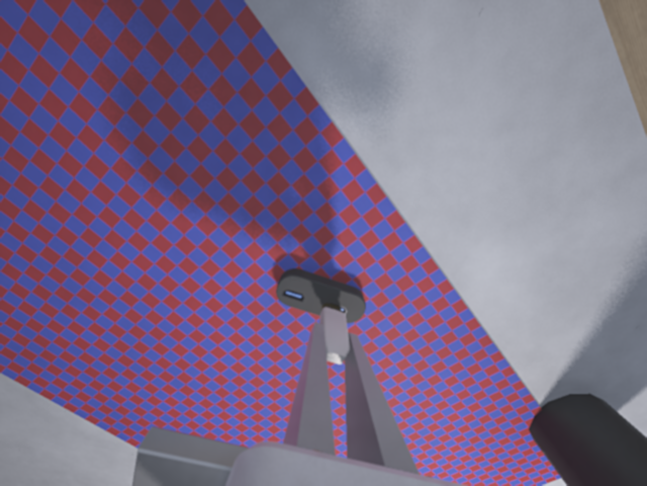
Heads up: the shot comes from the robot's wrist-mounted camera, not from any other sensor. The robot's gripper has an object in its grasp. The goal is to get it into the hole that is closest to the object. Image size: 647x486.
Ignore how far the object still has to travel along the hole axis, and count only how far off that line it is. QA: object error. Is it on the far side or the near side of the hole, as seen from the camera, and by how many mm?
Near side, 1.6 mm
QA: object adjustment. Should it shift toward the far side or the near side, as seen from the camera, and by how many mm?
Far side, 1.6 mm
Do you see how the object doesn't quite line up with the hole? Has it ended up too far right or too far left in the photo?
It's ended up too far left.
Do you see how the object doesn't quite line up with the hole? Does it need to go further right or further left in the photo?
It needs to go further right.
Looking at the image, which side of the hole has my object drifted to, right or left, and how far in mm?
Left, 2.9 mm
